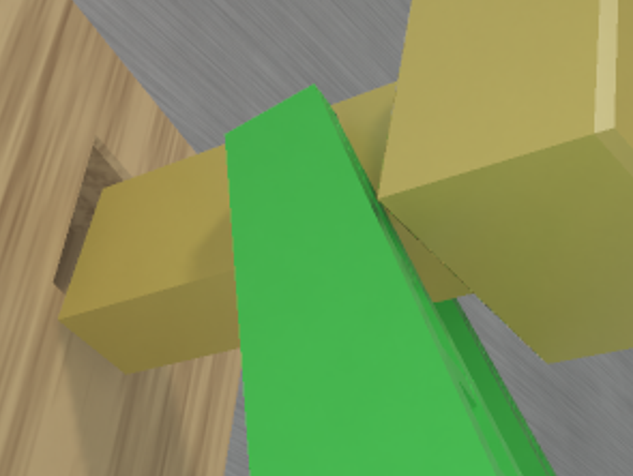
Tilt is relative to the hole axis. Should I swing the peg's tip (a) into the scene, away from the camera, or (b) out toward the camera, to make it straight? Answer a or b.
b
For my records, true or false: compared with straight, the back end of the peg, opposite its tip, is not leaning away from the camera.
True
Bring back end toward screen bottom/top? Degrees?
Toward screen bottom, 3°
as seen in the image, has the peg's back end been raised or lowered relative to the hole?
it's been raised.
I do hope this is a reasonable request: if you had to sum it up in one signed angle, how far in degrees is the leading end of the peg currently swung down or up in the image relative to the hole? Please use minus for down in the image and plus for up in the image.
-3°
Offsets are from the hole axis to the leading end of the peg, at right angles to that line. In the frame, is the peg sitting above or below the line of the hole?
Below
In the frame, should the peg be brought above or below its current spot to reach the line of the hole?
Above
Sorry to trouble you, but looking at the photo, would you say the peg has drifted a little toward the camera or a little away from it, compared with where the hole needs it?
toward
